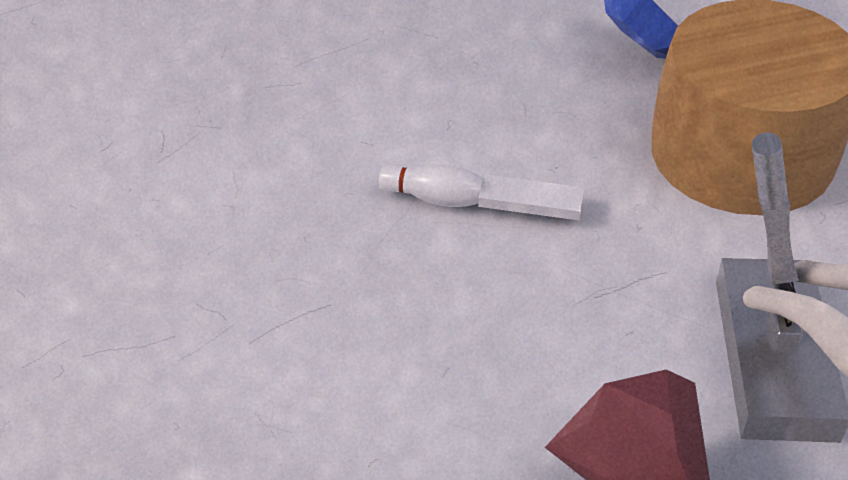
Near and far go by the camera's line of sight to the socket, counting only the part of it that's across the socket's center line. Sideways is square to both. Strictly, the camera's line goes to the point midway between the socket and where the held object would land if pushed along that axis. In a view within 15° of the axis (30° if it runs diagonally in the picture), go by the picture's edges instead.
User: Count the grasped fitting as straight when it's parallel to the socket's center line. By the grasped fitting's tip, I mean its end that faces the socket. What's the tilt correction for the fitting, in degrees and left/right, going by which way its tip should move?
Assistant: 17° left
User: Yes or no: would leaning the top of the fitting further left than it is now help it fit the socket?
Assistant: no
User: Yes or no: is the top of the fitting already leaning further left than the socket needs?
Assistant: yes
